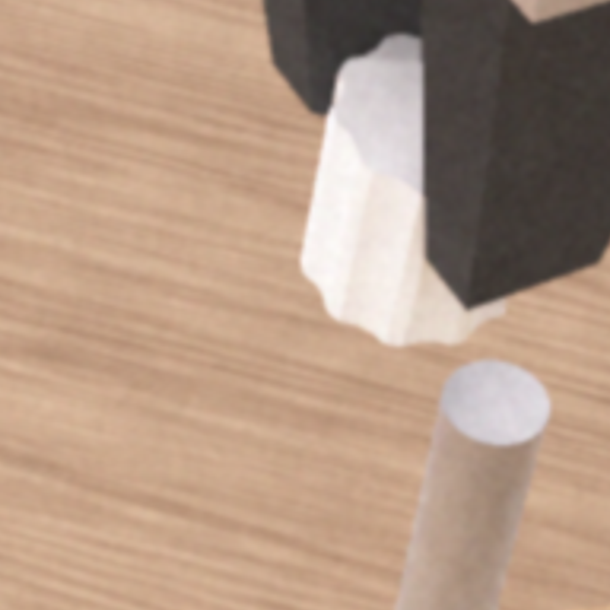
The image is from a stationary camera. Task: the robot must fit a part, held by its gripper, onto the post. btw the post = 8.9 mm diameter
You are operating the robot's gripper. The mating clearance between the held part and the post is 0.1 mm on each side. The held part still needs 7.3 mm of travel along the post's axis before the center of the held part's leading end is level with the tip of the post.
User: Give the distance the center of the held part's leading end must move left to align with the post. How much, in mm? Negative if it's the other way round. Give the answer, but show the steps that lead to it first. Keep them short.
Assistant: Leading end at [409, 264], post at [496, 402]
Gap along the axis ≈ 7.3 mm
Pushed straight on, it lands at [398, 321]
Its miss has a component of 112.6 px left
Scale that way ≈ 12.18 px/mm
Offset = 112.6 / 12.18 = 9.2 mm
Answer: -9.2
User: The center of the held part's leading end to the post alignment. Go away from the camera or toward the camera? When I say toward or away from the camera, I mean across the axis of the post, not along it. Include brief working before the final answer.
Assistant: Leading end at [409, 264], post at [496, 402]
Gap along the axis ≈ 7.3 mm
Pushed straight on, it lands at [398, 321]
Its miss has a component of 58.9 px away from the camera
Scale that way ≈ 9.1 px/mm
Offset = 58.9 / 9.1 = 6.5 mm
Answer: toward
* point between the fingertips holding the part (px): [432, 170]
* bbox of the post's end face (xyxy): [442, 360, 549, 444]
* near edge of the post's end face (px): [488, 443]
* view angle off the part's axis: 40°
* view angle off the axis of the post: 40°
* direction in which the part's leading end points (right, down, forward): [-0.31, 0.58, 0.75]
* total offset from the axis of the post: 11.3 mm
